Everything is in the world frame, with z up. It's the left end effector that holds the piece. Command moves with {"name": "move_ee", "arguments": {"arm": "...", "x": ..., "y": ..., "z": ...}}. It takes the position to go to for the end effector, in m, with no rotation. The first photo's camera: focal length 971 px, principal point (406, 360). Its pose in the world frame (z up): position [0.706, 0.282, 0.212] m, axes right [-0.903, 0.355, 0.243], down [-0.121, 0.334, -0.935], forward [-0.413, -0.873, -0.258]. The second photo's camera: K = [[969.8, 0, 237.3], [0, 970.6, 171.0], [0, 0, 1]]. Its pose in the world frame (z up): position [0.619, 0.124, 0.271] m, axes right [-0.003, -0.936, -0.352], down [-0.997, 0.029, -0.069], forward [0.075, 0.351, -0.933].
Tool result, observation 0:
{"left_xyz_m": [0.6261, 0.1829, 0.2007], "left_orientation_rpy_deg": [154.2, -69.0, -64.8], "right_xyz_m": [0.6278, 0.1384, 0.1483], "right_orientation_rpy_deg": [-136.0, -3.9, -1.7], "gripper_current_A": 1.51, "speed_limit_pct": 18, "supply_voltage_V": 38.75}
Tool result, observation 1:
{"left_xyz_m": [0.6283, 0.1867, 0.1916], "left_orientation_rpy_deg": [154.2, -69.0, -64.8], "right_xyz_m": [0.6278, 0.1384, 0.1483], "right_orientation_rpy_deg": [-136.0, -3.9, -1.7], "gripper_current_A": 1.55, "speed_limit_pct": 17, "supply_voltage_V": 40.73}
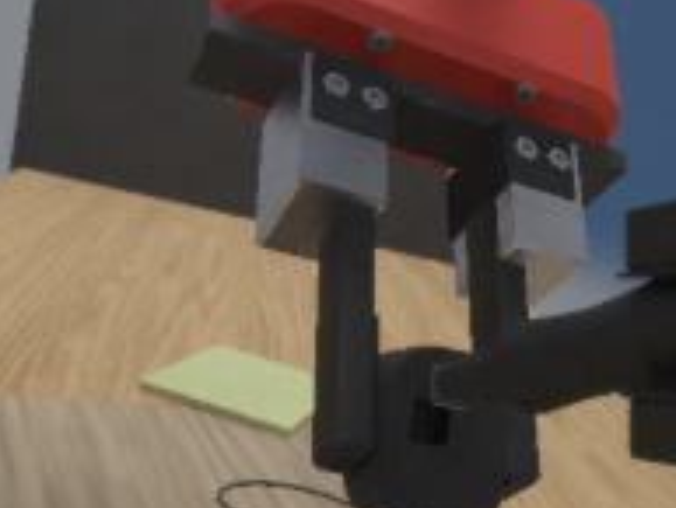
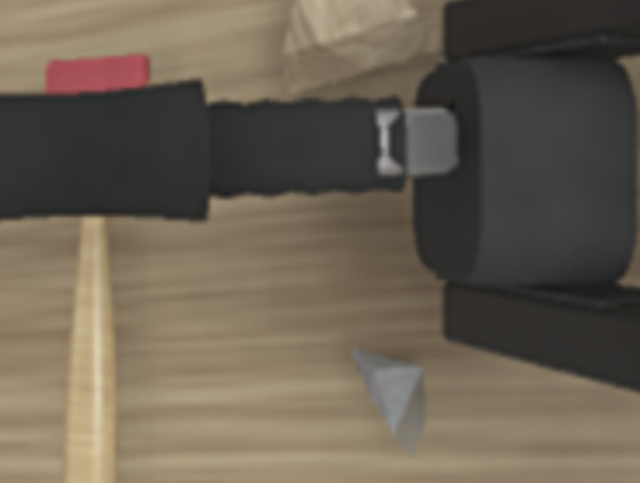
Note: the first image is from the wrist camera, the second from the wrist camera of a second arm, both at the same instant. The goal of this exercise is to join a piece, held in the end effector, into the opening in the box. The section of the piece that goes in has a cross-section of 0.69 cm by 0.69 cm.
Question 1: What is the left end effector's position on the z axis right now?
0.1916

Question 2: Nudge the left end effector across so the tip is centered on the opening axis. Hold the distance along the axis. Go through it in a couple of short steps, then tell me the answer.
Now at [0.6283, 0.1867, 0.1916]
Move by [0.0014, 0.0024, -0.0057]
x: 0.6283 + 0.0014 = 0.6297
y: 0.1867 + 0.0024 = 0.1891
z: 0.1916 - 0.0057 = 0.1859
So: {"name": "move_ee", "arguments": {"arm": "left", "x": 0.6297, "y": 0.1891, "z": 0.1859}}

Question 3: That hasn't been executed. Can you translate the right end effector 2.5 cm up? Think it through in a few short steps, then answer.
Now at [0.6278, 0.1384, 0.1483]
Move by [0.0000, 0.0000, 0.0250]
x: 0.6278 + 0.0000 = 0.6278
y: 0.1384 + 0.0000 = 0.1384
z: 0.1483 + 0.0250 = 0.1733
So: {"name": "move_ee", "arguments": {"arm": "right", "x": 0.6278, "y": 0.1384, "z": 0.1733}}
